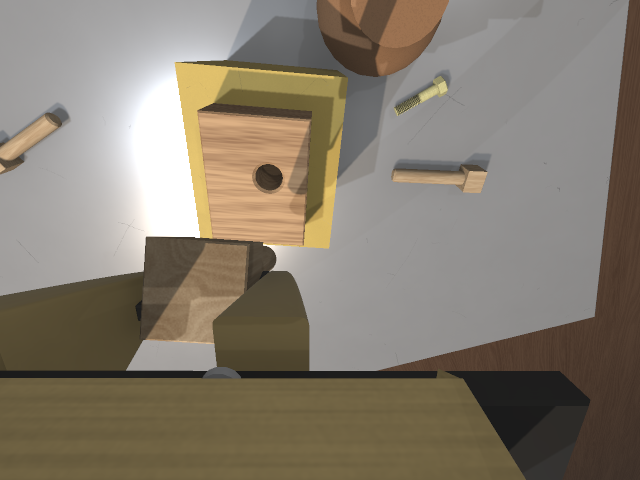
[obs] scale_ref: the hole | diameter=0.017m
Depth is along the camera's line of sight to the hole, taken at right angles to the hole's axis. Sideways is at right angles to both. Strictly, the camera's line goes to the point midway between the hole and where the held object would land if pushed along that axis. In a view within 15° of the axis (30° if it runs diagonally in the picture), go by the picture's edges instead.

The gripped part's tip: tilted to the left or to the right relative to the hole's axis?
right

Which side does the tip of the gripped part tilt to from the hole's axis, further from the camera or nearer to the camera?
further

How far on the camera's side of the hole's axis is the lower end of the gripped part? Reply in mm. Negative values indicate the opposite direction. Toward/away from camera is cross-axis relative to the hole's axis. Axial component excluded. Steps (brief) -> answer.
Tip at [263, 258], hole at [268, 178]
Gap along the axis ≈ 41.4 mm
Pushed straight in, it lands at [272, 223]
Its miss has a component of 41.5 px further from the camera
Scale that way ≈ 1.41 px/mm
Offset = 41.5 / 1.41 = 29.4 mm
Answer: -29.4
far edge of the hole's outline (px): [265, 190]
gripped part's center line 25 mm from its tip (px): [254, 263]
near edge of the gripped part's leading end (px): [267, 249]
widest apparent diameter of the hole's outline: 28 px
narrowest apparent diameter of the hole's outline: 26 px
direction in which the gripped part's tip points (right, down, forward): [-0.02, -0.02, 1.00]
